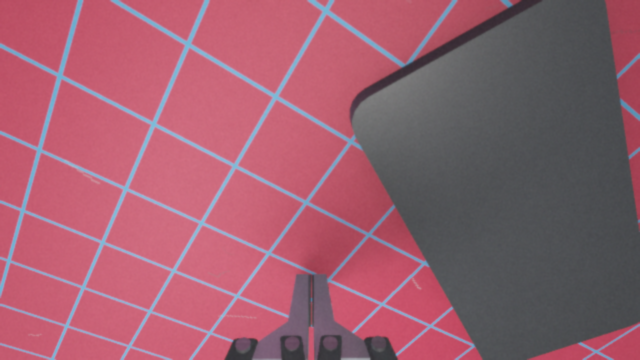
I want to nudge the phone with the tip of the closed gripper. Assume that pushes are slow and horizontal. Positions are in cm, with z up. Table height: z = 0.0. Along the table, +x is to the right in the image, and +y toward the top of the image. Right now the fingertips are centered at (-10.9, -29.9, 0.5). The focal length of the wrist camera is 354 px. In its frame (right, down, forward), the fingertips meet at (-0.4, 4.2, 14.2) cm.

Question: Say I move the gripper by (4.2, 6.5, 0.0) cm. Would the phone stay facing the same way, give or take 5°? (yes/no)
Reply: no

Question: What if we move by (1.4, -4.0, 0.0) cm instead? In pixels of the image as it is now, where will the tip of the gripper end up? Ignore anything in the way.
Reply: (342, 347)

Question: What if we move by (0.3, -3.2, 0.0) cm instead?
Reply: (319, 336)
